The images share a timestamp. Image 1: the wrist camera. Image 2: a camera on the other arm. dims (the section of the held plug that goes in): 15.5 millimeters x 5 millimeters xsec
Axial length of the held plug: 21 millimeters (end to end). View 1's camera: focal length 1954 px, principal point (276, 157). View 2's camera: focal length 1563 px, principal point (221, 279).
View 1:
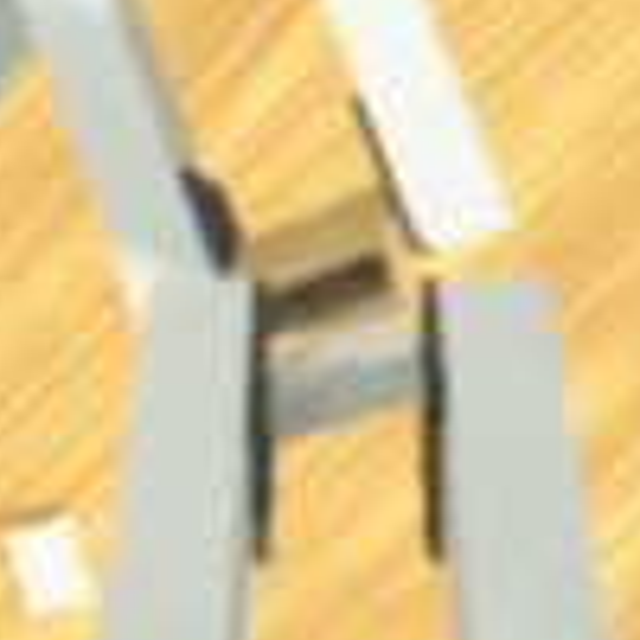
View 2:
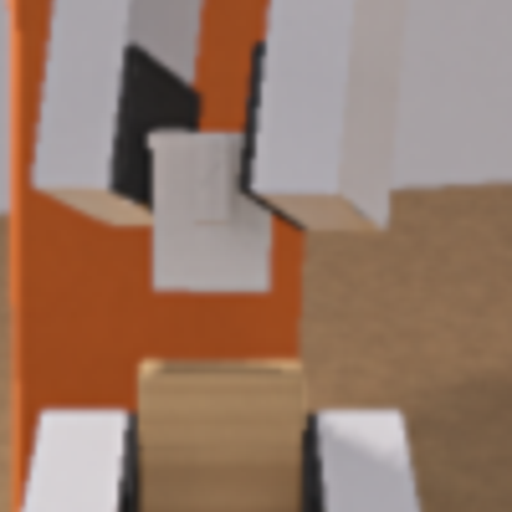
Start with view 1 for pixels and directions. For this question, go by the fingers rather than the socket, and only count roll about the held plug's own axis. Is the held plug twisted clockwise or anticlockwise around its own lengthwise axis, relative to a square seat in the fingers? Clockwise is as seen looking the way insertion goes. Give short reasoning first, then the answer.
Across its leading end, its midline runs from (286, 368) to (413, 329)
Square in the fingers, that would run from (283, 349) to (416, 348)
So it's rolled about 17° anticlockwise
So: Anticlockwise
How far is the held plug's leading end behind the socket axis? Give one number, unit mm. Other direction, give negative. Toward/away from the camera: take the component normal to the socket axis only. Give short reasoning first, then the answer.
View 1: leading end at (349, 348), socket at (325, 295)
View 2: leading end at (212, 288), socket at (221, 369)
Let g be the gap along the axis, d the offset away from view 1's camera, and s the offset to the right in view 1
s ≈ 3.0 mm
In view 1 it looks 6.1 mm out along the axis: 0.25 g + 0.97 d - 0.02 s = 6.1
In view 2 it looks 11.1 mm out along the axis: 0.98 g + 0.17 d + 0.08 s = 11.1
Solving: g = 10.4 mm, d = 3.7 mm
So: 3.7
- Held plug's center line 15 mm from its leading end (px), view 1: (346, 383)
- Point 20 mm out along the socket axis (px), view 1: (323, 340)
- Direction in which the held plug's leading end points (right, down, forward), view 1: [0.06, -0.15, 0.99]
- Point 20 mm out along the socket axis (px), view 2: (221, 221)
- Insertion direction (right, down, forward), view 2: [0.00, 0.99, 0.13]
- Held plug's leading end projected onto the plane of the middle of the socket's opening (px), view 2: (212, 363)
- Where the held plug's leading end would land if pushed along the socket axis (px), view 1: (349, 324)
